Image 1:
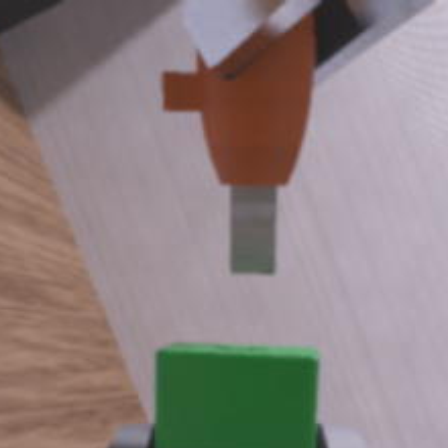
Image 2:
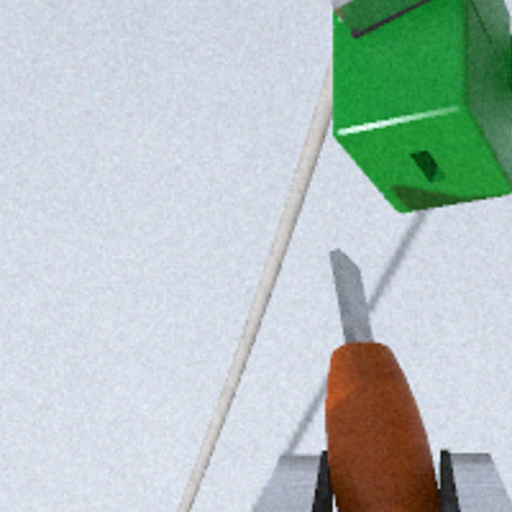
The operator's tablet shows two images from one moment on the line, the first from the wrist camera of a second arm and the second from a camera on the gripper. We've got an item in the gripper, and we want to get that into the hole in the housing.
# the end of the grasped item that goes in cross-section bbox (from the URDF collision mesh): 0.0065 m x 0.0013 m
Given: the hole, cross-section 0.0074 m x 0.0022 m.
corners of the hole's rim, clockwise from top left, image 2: (409, 153), (427, 150), (447, 179), (430, 183)
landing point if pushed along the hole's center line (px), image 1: (250, 343)

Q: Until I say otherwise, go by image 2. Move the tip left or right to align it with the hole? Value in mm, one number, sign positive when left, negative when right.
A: -10

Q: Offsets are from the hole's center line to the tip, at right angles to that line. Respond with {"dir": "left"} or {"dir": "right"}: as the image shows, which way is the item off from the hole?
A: {"dir": "left"}

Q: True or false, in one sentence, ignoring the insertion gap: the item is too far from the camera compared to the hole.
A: True, it is too far from the camera.

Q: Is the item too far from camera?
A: Yes

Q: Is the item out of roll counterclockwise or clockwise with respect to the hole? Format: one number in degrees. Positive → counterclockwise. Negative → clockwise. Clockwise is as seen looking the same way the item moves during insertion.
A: -1

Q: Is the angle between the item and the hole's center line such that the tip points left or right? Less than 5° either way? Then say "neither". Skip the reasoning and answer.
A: left

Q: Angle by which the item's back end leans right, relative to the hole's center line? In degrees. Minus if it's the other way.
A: 10
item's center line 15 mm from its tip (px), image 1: (254, 161)
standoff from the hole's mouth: 10 mm

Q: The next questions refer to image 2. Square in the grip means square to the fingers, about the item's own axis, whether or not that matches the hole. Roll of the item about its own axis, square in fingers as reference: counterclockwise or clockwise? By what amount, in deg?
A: 21° counterclockwise
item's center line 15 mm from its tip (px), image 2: (366, 380)
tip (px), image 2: (344, 260)
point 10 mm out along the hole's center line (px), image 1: (243, 272)
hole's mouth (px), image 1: (241, 348)

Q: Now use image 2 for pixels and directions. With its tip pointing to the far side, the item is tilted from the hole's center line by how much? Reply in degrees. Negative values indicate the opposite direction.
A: 3

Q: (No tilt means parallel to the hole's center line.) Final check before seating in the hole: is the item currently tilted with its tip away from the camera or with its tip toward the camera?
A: It is tilted with its tip 3° away from the camera.
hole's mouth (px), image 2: (428, 167)
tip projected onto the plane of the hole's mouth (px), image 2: (344, 180)
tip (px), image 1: (253, 273)
